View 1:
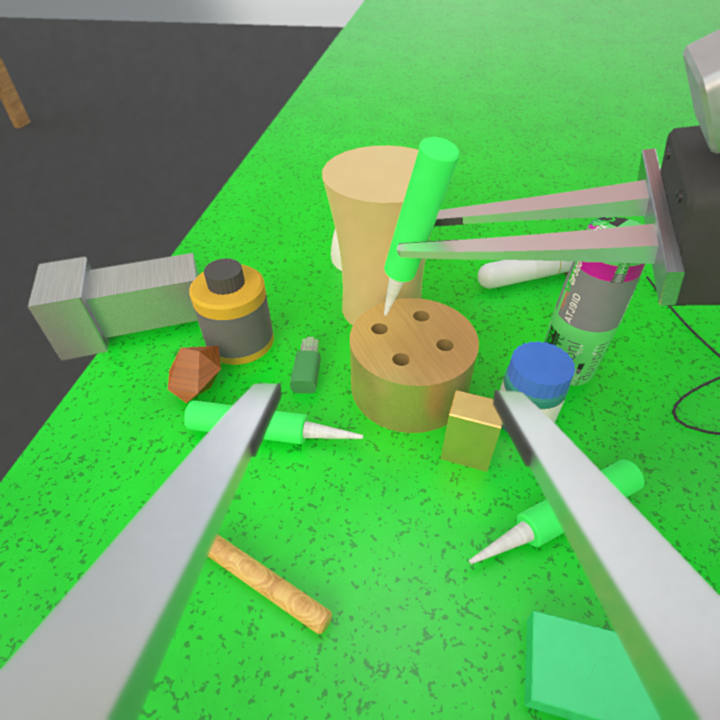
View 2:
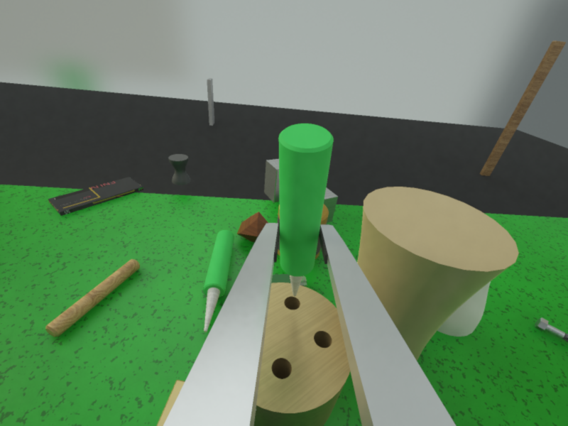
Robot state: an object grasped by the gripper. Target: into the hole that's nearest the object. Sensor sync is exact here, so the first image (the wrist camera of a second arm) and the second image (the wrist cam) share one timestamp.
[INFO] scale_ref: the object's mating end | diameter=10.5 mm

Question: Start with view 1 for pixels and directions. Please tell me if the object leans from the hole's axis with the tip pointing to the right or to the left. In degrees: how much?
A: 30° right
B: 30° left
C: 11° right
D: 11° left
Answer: D

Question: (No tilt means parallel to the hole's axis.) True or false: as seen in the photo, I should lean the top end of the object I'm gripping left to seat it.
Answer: True
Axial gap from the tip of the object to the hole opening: 12.7 mm
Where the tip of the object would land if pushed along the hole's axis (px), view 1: (384, 329)
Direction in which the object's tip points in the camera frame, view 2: [-0.01, 0.70, 0.71]
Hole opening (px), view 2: (292, 303)
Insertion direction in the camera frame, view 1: [0.01, 0.69, 0.72]
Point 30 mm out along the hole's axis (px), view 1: (380, 291)
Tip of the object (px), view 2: (294, 294)
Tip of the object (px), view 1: (385, 314)

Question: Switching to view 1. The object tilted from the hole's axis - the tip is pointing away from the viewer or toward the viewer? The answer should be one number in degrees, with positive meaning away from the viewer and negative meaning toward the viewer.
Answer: 7

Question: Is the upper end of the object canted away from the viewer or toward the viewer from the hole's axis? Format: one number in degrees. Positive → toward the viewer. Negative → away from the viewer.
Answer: 7
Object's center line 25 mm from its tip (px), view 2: (296, 274)
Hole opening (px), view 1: (379, 328)
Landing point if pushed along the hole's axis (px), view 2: (292, 307)
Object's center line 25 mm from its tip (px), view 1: (394, 286)

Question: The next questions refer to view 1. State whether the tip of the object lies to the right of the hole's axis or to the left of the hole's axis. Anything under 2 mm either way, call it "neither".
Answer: Right

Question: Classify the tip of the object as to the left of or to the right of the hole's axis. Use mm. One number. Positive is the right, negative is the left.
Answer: 3.5
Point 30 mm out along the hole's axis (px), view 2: (297, 271)

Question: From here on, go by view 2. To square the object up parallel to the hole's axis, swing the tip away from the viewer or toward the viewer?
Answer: Toward

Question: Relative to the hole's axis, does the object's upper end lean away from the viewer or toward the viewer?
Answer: Toward
